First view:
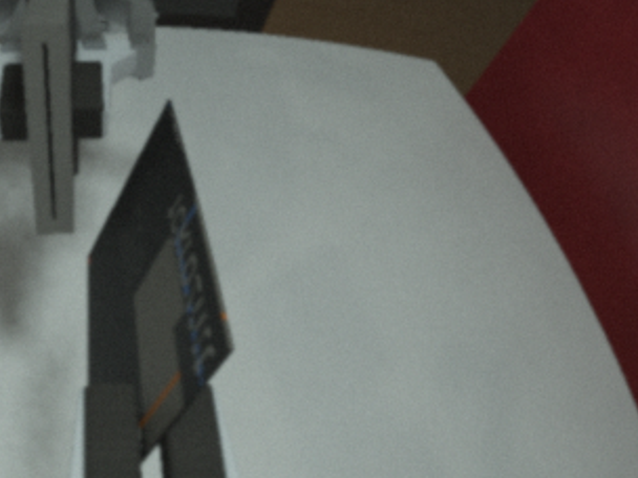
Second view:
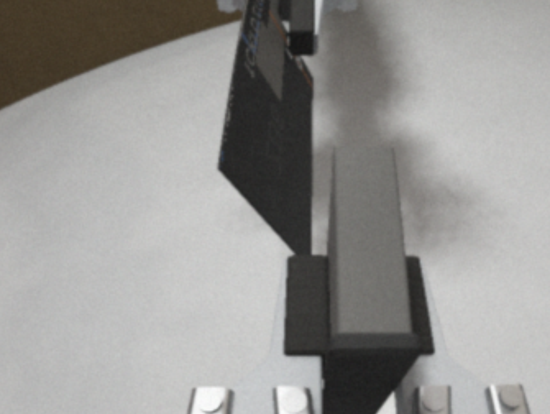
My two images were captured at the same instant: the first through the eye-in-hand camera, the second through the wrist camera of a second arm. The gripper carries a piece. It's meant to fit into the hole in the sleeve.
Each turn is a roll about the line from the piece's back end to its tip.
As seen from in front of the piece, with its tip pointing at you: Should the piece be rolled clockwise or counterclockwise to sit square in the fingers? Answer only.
Clockwise
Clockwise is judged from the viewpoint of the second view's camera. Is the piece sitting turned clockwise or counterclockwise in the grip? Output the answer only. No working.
Counterclockwise
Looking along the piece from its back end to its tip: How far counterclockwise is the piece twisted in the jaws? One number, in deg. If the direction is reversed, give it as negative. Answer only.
-22
